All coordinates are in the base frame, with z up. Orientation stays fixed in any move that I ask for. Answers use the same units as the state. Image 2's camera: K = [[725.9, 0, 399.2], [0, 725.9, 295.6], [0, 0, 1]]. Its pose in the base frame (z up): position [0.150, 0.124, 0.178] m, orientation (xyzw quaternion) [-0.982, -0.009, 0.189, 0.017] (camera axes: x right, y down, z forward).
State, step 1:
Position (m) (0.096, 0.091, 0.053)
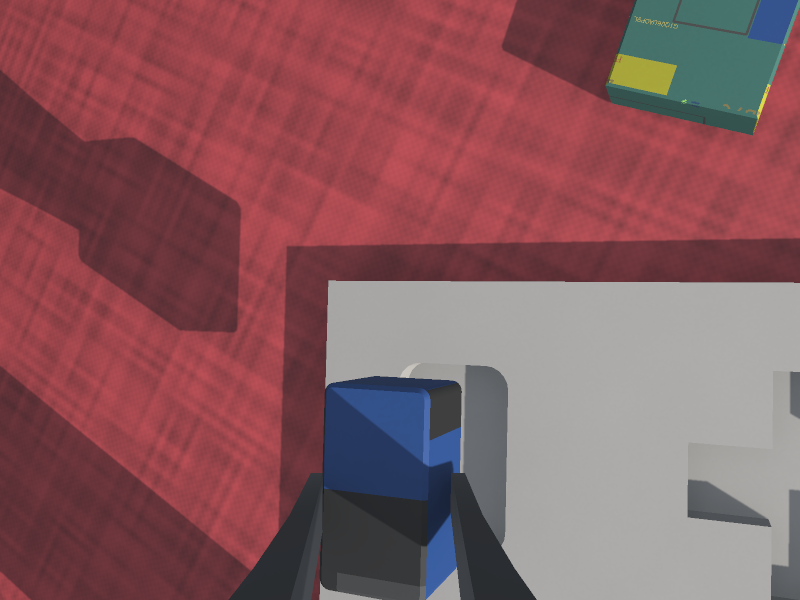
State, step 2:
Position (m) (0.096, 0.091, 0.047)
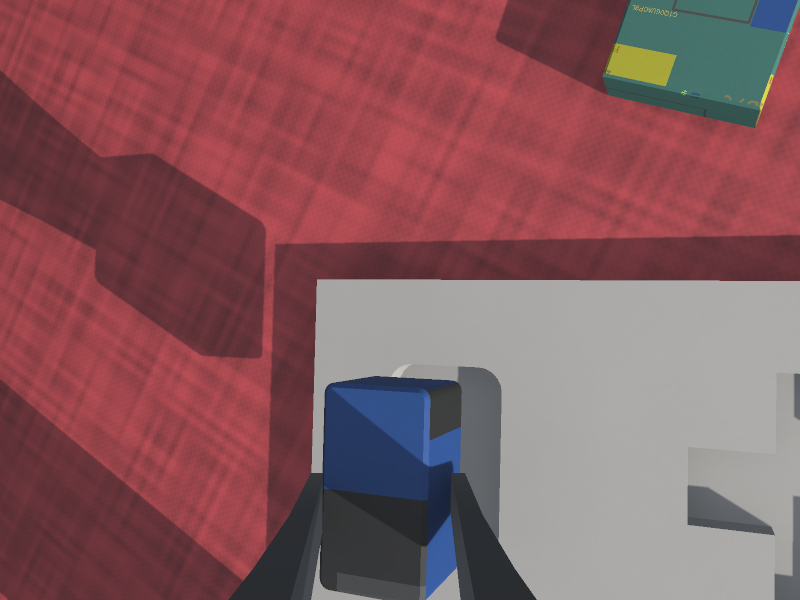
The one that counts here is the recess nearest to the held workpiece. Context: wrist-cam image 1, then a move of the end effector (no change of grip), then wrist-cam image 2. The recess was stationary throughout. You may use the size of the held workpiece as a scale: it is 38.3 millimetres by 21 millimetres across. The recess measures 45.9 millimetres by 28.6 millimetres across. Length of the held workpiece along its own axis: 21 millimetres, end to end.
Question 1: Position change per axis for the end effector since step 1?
(0.000, 0.000, -0.006)
